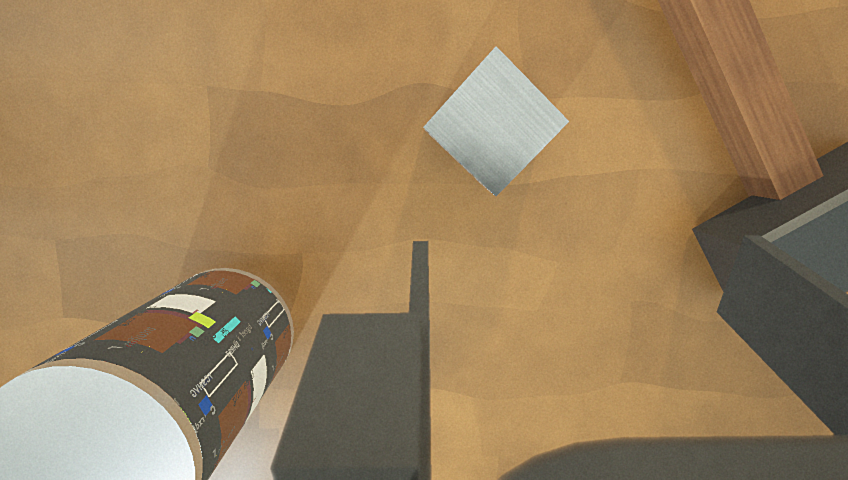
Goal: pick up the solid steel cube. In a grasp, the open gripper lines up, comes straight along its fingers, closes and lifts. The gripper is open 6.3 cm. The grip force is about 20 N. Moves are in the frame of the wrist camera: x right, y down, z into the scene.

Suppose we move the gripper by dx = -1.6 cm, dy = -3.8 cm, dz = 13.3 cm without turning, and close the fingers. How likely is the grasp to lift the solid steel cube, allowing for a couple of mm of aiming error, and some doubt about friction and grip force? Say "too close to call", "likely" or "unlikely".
unlikely

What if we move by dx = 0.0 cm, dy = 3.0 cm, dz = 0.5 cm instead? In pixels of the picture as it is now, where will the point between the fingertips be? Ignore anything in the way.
(568, 405)

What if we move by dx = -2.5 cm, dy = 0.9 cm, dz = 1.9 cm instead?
(452, 302)

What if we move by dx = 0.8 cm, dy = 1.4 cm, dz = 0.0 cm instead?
(616, 340)

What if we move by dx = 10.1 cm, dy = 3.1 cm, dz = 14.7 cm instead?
(665, 309)

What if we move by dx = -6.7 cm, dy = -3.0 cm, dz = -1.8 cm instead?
(223, 109)

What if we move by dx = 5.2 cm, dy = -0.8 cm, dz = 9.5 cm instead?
(619, 239)

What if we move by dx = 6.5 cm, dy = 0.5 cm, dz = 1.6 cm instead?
(817, 290)
